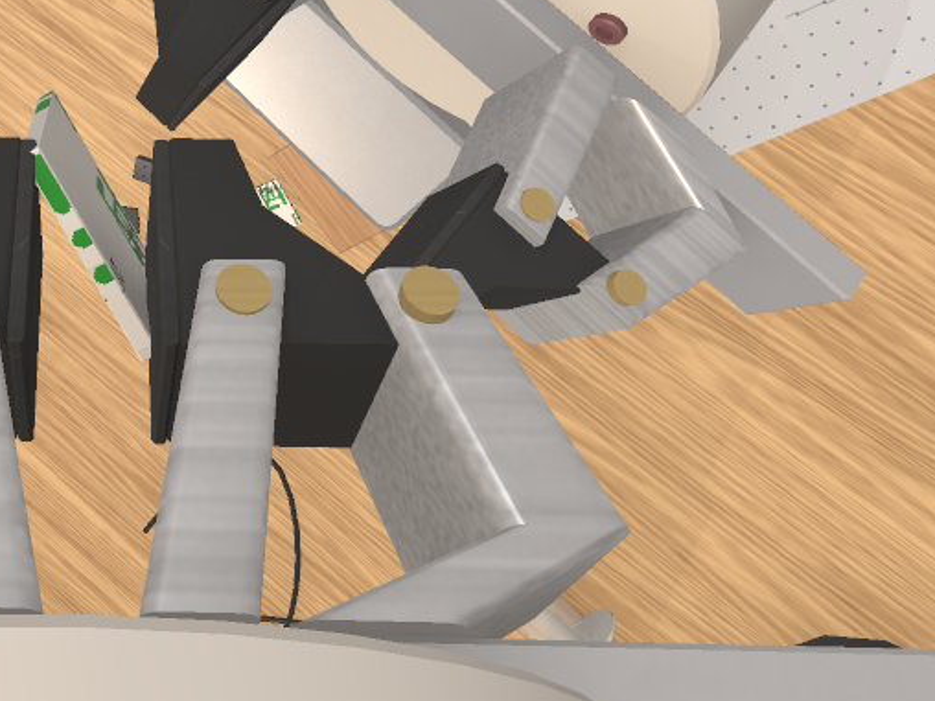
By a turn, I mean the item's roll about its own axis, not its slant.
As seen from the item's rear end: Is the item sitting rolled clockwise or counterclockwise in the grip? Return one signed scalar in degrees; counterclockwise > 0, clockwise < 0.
30
